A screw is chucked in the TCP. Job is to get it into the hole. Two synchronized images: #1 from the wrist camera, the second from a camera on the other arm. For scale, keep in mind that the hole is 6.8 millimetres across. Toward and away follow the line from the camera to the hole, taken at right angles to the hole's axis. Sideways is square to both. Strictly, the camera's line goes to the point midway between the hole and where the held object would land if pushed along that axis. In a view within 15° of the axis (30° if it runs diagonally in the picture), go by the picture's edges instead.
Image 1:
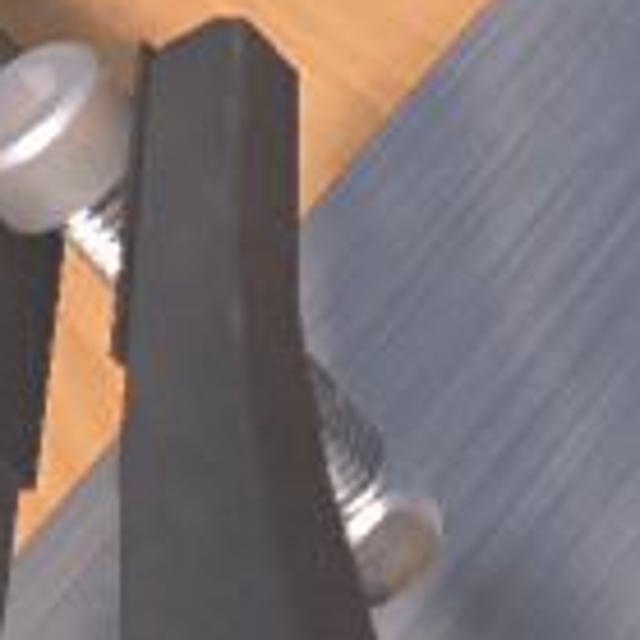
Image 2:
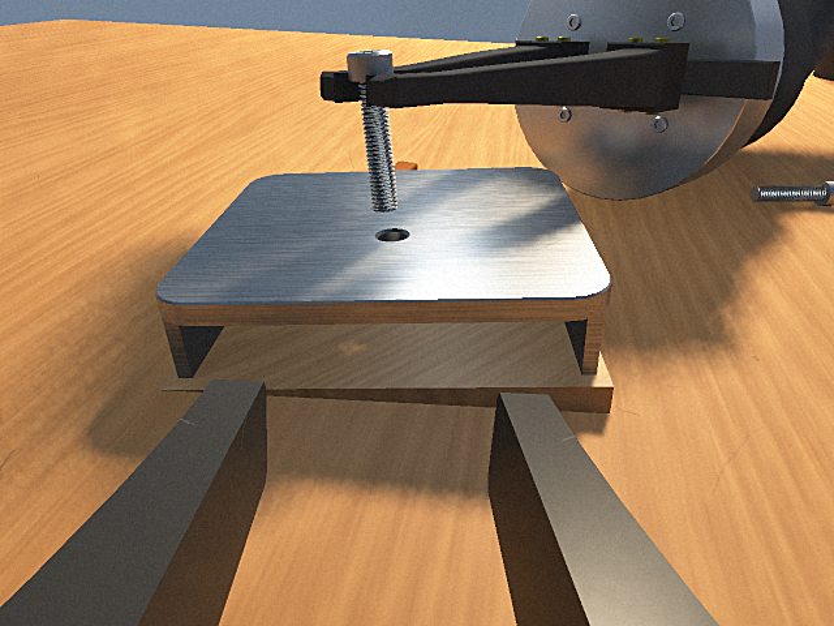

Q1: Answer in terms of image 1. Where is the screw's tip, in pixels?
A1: x=349, y=476
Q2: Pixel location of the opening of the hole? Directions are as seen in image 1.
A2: x=385, y=548
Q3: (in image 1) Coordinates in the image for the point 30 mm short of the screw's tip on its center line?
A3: x=47, y=134
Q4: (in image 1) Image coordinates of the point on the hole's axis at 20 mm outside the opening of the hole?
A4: x=179, y=341
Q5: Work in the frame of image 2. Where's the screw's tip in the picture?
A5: x=385, y=208
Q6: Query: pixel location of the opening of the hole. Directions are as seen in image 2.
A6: x=392, y=235
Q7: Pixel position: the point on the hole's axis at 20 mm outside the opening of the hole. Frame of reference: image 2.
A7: x=386, y=146
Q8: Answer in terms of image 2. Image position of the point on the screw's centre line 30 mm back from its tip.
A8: x=370, y=65
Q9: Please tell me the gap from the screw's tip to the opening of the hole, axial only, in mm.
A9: 6.0 mm
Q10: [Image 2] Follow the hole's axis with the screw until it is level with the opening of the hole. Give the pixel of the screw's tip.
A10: x=386, y=233
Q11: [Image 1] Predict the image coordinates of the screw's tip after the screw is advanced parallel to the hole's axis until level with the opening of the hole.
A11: x=408, y=536
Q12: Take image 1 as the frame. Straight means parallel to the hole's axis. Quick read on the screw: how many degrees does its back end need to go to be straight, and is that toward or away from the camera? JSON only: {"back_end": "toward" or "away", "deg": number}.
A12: {"back_end": "away", "deg": 3}
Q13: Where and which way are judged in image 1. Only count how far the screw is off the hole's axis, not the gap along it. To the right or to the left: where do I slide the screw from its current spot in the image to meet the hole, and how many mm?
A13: To the left, 1.4 mm
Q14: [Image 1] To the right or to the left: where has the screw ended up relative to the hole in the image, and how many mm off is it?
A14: To the right, 1.4 mm
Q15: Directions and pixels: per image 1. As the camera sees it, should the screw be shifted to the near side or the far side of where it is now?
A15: the far side
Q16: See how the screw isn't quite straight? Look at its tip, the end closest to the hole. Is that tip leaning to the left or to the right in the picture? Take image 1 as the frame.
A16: Left
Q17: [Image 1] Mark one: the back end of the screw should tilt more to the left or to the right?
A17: left
